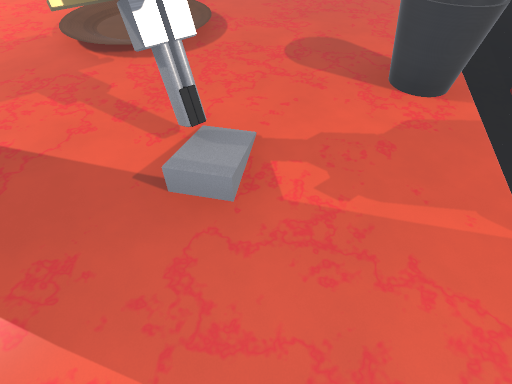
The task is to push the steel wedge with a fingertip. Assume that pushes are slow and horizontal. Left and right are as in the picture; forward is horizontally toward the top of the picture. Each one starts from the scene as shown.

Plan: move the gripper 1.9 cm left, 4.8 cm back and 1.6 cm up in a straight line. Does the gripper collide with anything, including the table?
No.

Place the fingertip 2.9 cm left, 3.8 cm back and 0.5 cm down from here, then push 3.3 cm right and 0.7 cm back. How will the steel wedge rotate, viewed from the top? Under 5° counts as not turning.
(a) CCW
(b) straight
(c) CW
a

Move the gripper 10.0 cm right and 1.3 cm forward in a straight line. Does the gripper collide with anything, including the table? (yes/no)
no

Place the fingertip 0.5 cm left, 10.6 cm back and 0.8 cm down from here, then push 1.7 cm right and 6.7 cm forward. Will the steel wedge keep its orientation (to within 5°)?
No.

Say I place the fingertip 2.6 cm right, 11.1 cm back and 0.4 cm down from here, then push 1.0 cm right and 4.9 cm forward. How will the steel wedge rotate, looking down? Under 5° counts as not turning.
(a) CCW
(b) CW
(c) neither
a

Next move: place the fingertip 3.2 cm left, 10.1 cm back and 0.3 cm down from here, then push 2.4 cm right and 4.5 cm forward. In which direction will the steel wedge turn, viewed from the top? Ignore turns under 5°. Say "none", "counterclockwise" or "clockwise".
clockwise

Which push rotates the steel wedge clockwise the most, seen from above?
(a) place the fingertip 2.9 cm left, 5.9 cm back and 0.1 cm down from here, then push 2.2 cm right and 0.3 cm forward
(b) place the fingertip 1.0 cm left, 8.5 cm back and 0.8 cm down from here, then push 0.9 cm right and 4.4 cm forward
(b)

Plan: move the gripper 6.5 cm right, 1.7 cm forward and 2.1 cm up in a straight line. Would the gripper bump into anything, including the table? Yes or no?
No

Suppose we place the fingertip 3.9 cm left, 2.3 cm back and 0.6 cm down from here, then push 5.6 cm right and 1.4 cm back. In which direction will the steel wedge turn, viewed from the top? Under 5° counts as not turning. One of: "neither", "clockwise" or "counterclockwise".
neither
